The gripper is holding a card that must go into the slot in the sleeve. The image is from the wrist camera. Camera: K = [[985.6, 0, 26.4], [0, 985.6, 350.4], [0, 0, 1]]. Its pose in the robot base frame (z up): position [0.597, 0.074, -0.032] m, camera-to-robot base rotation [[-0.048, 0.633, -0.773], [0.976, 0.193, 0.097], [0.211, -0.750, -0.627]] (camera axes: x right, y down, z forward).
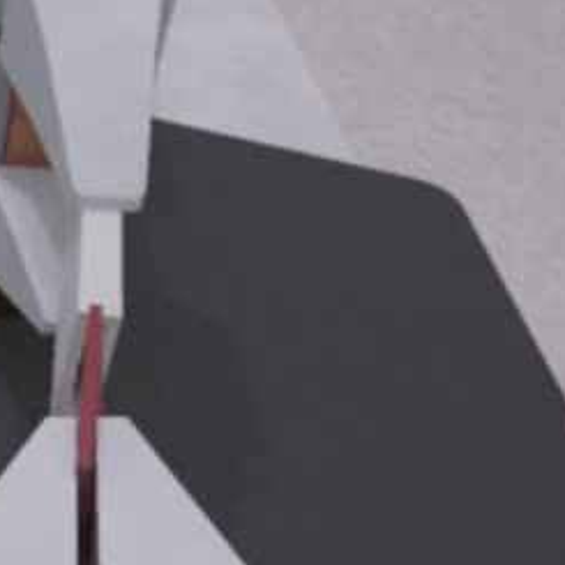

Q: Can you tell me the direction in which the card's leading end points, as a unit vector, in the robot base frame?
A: [-1.00, 0.04, 0.09]
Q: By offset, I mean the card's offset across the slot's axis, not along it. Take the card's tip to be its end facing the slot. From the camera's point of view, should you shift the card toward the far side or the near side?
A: The far side
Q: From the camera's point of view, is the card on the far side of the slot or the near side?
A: The near side
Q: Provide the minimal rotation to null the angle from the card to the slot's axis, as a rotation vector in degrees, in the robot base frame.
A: [0, 0, 2]
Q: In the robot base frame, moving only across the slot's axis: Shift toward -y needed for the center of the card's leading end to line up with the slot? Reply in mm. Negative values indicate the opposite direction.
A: -1.1
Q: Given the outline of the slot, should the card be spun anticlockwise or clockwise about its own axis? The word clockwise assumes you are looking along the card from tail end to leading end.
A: clockwise
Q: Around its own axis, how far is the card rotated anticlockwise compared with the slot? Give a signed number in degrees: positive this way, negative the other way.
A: 11
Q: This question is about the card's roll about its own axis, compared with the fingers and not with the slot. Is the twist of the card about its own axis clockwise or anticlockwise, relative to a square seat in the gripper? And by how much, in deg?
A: 0 degrees
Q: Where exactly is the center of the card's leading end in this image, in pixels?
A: (96, 360)
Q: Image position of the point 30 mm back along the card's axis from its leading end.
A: (84, 512)
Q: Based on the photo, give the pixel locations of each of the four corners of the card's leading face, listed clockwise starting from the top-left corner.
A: (89, 302), (103, 303), (102, 411), (89, 411)
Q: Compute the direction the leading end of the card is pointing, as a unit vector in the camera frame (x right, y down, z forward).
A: [0.10, -0.69, 0.72]
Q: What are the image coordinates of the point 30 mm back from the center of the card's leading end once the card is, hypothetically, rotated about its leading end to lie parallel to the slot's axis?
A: (92, 513)
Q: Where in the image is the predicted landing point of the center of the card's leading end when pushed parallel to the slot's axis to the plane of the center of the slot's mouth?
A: (97, 320)
